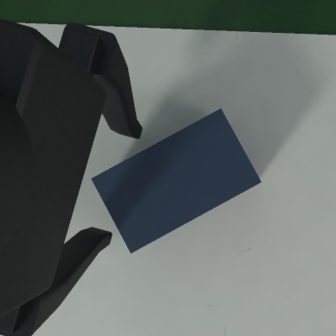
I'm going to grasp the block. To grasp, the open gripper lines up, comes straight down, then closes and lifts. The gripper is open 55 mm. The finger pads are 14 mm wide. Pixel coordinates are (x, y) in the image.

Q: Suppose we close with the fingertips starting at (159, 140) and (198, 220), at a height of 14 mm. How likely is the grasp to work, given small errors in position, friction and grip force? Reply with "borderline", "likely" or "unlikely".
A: likely
